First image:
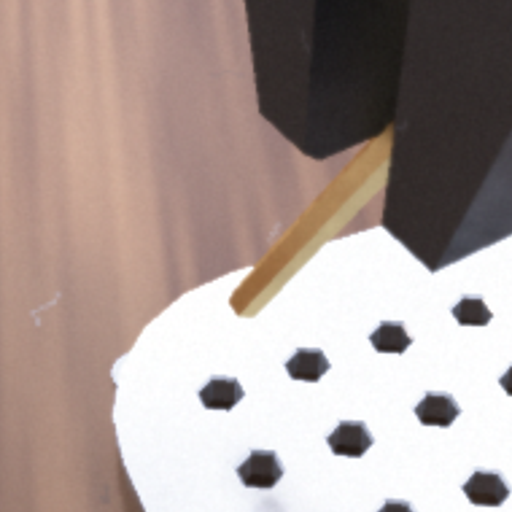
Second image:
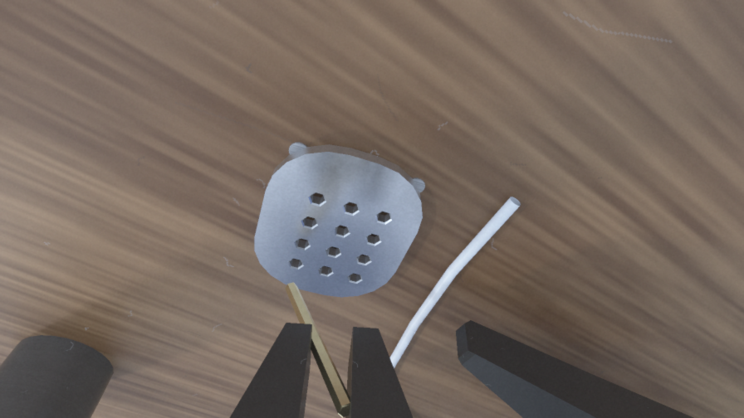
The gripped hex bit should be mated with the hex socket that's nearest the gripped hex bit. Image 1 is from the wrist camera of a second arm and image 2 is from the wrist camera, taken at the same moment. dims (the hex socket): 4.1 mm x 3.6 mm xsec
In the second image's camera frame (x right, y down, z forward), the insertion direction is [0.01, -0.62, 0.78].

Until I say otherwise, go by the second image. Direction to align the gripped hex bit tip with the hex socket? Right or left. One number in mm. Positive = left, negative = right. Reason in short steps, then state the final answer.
Leading end at [290, 287], hex socket at [295, 264]
Gap along the axis ≈ 11.0 mm
Pushed straight in, it lands at [297, 258]
Its miss has a component of 0.3 px right
Scale that way ≈ 3.36 px/mm
Offset = 0.3 / 3.36 = 0.1 mm
Answer: 0.1
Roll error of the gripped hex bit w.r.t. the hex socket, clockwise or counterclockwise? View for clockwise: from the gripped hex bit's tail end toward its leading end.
Counterclockwise
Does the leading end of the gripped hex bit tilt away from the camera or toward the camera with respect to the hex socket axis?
Away
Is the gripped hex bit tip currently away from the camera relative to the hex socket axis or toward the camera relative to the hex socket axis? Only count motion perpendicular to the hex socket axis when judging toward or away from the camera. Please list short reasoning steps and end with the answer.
The second image: leading end at [290, 287], hex socket at [295, 264]
The first image: leading end at [242, 305], hex socket at [220, 392]
Let g be the gap along the axis, d the offset away from the second image's camera, and s the offset to the right in the second image
s ≈ 0.1 mm
In the second image it looks 6.5 mm out along the axis: 0.73 g + 0.68 d = 6.5
In the first image it looks 2.2 mm across the axis (right is positive): -0.91 d + 0.42 s = 2.2
Solving: g = 11.1 mm, d = -2.4 mm
Answer: Toward
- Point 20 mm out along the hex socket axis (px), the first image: [215, 242]
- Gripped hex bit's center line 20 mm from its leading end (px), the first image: [361, 178]
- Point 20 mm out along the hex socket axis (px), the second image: [283, 318]
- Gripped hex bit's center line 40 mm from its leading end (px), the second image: [335, 386]
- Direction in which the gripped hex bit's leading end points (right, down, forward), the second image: [-0.39, -0.33, 0.86]
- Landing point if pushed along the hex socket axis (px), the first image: [243, 384]
